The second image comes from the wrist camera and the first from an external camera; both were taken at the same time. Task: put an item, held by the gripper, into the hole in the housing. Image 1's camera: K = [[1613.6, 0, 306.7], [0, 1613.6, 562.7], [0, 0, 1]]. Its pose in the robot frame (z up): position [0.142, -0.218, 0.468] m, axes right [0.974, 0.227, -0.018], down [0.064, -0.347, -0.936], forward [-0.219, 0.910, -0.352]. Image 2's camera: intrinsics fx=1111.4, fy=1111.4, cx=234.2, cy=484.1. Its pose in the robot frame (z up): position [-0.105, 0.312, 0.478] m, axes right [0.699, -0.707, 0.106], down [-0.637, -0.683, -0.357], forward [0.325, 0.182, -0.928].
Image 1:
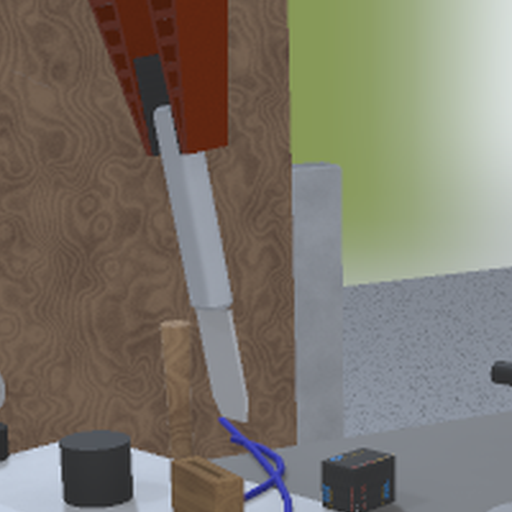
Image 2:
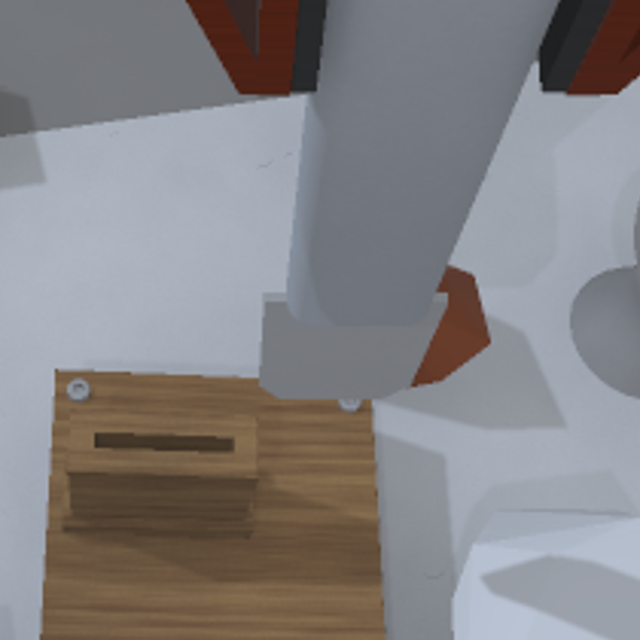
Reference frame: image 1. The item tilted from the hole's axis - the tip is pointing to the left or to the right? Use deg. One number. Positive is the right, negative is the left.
9

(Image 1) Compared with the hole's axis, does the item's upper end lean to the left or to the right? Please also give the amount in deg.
Left, 9°

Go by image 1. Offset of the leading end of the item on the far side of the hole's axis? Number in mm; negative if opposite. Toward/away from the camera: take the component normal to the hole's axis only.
-25.1

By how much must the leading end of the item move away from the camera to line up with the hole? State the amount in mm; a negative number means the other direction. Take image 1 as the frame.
25.1

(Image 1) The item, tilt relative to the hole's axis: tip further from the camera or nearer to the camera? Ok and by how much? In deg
Nearer, 2°

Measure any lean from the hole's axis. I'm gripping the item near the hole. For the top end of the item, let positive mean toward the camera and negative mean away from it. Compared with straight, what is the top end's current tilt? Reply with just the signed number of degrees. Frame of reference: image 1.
-2
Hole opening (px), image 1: (206, 468)
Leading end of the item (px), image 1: (234, 419)
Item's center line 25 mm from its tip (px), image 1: (221, 354)
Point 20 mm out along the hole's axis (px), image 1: (204, 420)
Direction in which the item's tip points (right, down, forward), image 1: [0.17, 0.93, 0.32]
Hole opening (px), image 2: (164, 442)
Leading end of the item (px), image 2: (330, 397)
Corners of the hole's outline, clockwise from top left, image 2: (95, 432), (234, 437), (234, 453), (94, 448)
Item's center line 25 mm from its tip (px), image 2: (344, 344)
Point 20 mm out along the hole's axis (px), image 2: (170, 398)
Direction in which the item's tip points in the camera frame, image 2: [0.00, 0.25, 0.97]
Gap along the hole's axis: 26.8 mm
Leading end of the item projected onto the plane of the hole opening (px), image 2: (305, 455)
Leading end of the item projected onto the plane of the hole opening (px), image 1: (236, 487)
